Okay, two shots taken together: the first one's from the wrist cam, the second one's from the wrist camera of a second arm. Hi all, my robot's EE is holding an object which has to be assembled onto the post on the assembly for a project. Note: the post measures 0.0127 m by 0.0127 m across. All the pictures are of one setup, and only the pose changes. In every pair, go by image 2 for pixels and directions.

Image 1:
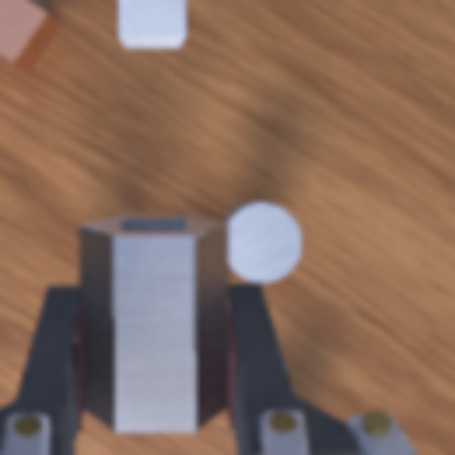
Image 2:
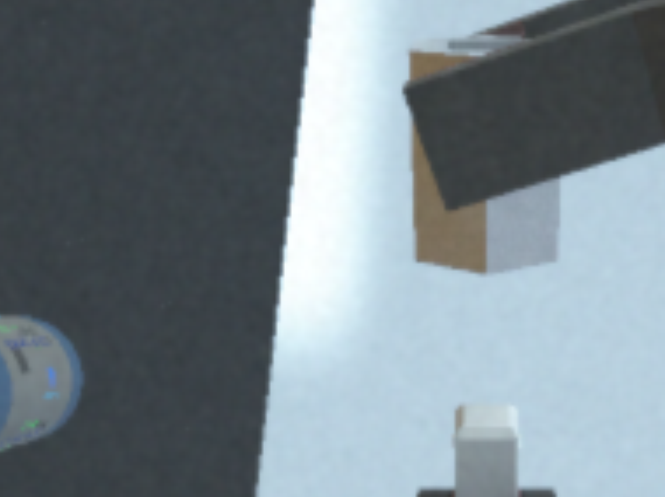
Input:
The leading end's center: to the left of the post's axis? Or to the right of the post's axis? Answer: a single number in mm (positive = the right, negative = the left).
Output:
0
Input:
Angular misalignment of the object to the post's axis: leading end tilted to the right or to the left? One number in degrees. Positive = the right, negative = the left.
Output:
0.0
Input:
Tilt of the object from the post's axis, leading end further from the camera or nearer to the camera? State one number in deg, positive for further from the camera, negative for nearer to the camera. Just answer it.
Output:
0.0
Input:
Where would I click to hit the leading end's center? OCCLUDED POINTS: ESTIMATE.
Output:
[486, 249]
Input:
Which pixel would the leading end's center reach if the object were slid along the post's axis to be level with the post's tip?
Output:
[486, 415]

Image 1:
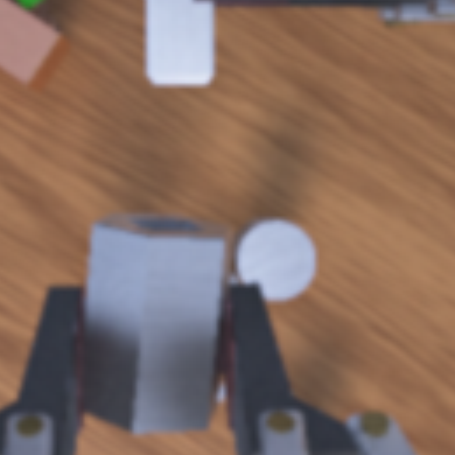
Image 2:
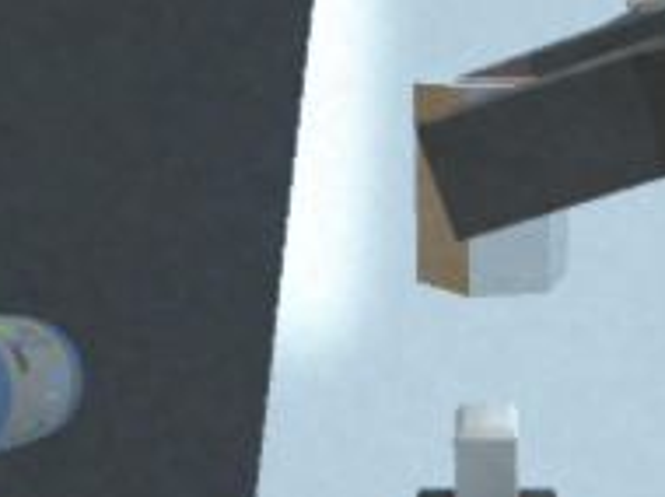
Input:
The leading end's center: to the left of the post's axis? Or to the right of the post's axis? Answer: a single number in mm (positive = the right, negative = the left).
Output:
+1
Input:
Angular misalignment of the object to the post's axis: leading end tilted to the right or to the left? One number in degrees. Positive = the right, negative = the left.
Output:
-0.1
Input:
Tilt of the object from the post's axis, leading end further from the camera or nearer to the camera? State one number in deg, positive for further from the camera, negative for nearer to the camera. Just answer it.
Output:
-5.9
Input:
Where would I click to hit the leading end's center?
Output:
[493, 278]
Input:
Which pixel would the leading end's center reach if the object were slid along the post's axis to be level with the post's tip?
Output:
[493, 407]

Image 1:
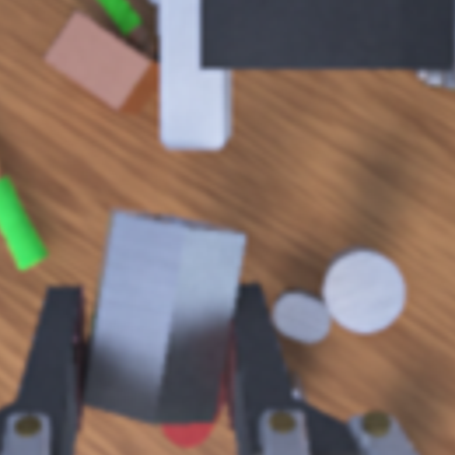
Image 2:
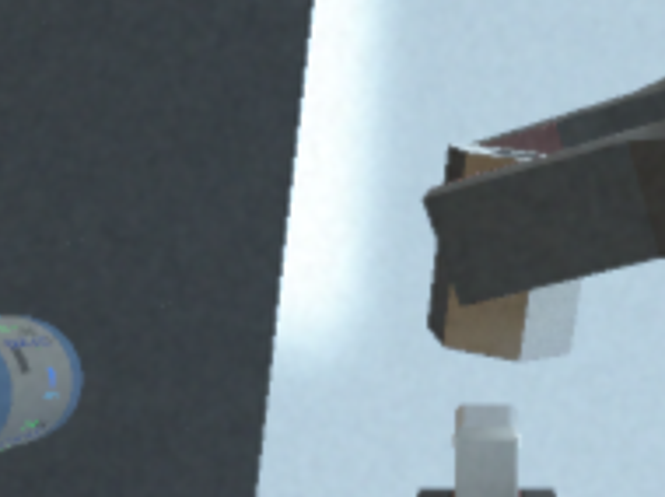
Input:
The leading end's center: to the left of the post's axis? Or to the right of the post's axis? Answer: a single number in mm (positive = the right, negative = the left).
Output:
+2
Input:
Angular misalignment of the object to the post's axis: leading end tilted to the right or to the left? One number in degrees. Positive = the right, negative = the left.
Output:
-7.3
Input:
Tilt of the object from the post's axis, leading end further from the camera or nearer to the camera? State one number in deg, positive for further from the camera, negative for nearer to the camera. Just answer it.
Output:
-9.2
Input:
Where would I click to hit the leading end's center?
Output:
[497, 341]
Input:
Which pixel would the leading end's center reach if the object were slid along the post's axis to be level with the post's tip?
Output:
[496, 405]

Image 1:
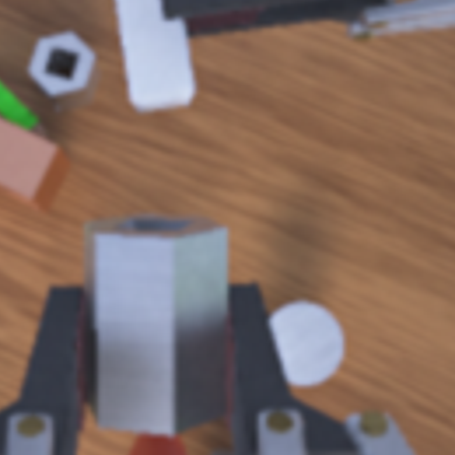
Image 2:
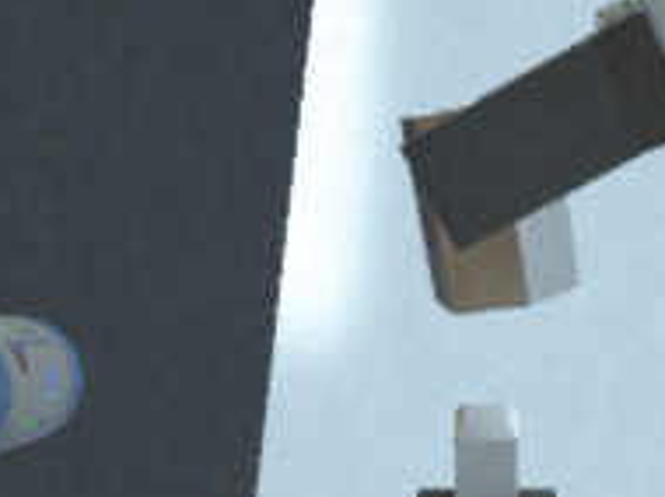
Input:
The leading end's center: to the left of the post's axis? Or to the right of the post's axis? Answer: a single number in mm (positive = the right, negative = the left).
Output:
+4
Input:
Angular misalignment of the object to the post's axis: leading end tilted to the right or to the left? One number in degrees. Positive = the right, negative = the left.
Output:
+10.2
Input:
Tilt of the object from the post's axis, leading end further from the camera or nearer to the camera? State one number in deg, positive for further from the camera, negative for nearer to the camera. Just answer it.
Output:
-8.3
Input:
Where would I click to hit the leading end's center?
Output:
[506, 294]
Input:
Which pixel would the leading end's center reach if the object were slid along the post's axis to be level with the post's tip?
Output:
[505, 402]

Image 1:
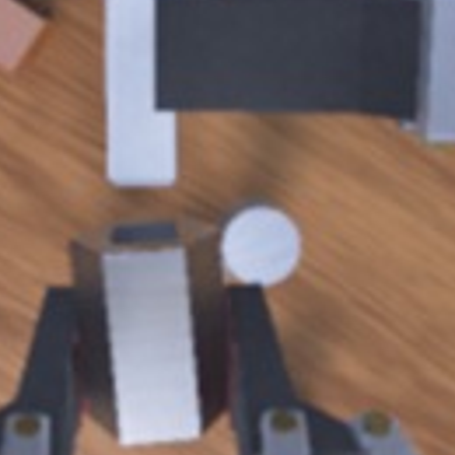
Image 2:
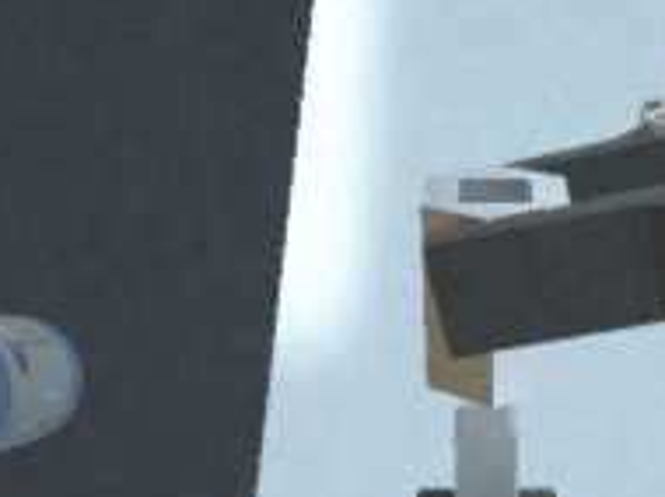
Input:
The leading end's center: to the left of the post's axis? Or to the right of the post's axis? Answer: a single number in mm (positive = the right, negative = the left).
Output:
+2
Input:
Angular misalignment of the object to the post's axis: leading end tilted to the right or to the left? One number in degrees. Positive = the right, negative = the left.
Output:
0.0
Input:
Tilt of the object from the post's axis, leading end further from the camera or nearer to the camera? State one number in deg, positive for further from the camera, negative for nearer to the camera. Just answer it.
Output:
+4.6
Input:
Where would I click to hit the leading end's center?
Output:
[494, 369]
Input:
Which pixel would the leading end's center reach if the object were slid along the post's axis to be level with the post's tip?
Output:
[494, 415]
